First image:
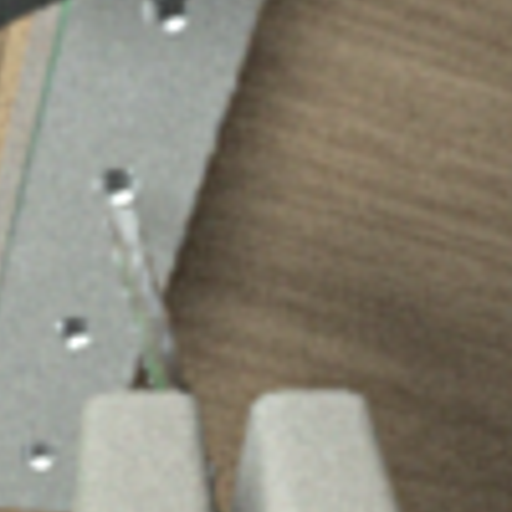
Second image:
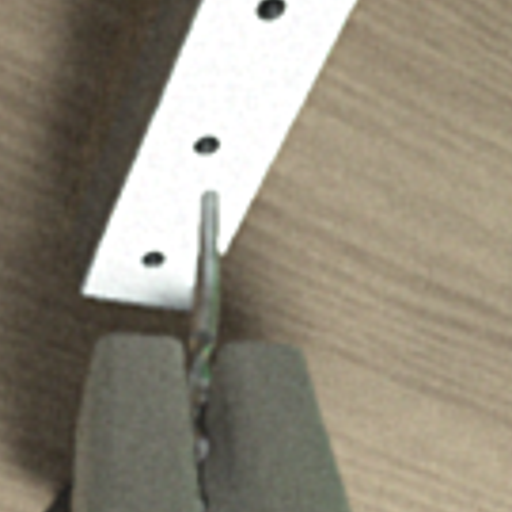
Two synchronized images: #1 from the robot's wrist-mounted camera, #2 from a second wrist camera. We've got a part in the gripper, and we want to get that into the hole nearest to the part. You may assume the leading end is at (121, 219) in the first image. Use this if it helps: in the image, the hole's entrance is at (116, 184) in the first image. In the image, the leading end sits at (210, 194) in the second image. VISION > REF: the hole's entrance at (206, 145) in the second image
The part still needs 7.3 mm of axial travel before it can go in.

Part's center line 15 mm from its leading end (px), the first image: (154, 327)
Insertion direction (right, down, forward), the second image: [0.00, -0.78, 0.62]

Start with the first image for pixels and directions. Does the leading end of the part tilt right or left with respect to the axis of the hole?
Left

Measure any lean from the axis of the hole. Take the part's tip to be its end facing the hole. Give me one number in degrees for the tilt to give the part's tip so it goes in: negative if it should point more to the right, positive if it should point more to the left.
-8°
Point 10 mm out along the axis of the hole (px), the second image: (214, 197)
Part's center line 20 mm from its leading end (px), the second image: (204, 308)
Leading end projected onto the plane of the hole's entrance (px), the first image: (116, 169)
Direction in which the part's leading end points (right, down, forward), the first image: [-0.14, -0.76, 0.63]
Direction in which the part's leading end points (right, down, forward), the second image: [0.14, -0.78, 0.61]
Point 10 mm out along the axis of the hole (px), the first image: (123, 254)
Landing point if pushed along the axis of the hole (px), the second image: (204, 157)

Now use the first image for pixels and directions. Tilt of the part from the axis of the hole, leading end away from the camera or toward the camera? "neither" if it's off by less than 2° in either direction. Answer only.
neither

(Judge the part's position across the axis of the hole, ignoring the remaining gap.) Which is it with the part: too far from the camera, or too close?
Too close to the camera, 2.0 mm.

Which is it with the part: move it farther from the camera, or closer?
Move it farther from the camera, 2.0 mm.

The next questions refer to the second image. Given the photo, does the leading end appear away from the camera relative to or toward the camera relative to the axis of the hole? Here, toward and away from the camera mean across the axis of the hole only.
Away

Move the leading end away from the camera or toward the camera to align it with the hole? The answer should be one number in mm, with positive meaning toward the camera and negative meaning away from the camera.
1.9
